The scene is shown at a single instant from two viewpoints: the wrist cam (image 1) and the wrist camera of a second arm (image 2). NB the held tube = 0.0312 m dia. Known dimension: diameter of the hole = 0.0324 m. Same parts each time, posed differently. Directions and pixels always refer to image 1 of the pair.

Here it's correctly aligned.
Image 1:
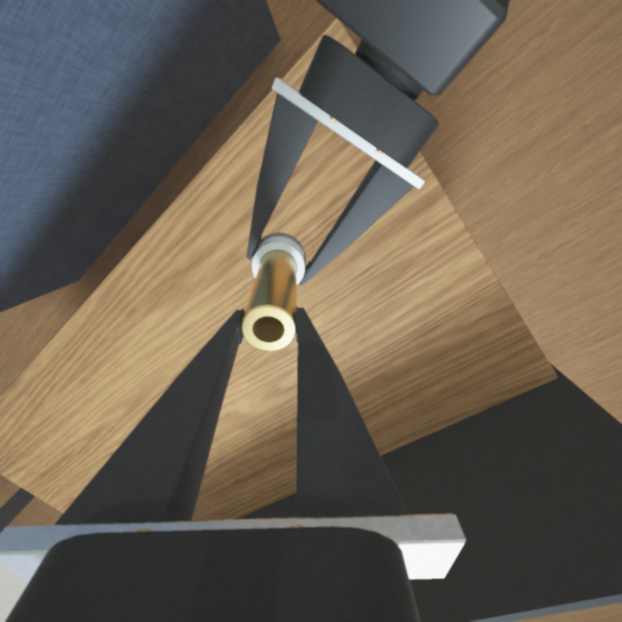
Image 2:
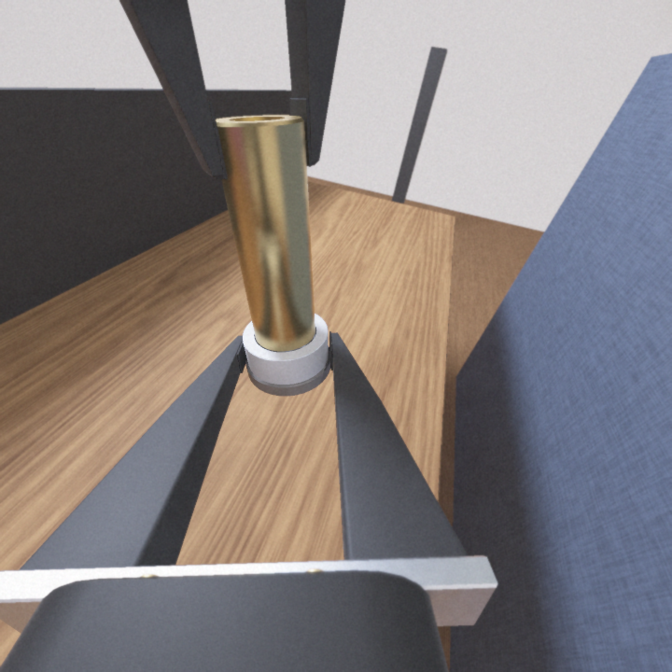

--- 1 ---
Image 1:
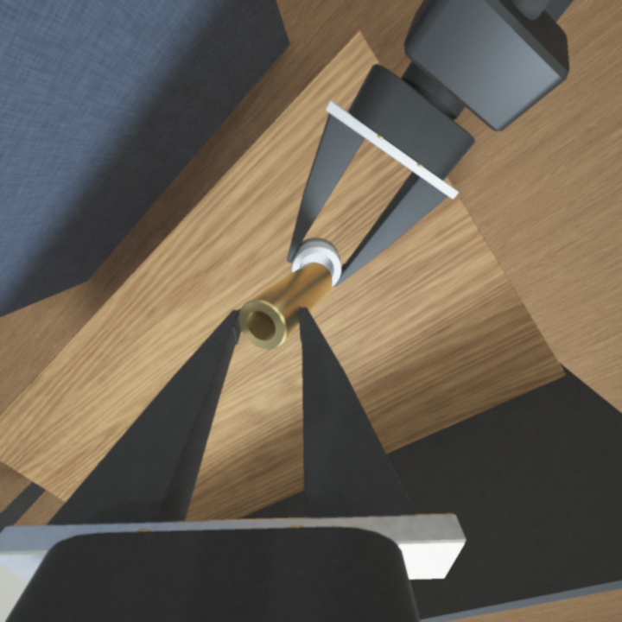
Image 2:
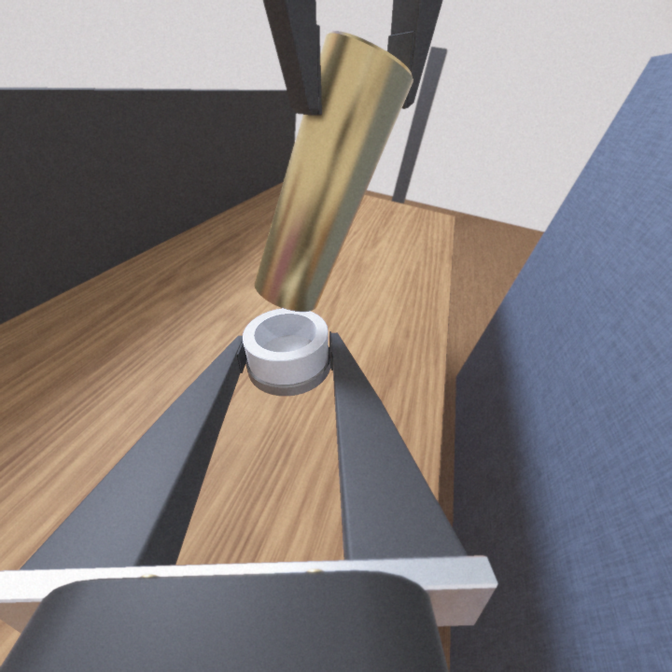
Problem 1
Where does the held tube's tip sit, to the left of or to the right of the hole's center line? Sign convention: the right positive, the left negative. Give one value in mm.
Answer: -2.7

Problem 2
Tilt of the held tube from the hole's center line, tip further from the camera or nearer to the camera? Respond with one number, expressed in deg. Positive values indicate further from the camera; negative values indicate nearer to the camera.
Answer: 10

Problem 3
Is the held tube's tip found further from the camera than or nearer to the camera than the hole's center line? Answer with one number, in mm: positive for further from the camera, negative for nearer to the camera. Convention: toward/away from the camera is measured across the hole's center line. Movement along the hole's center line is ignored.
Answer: -1.4
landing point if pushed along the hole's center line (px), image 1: [313, 269]
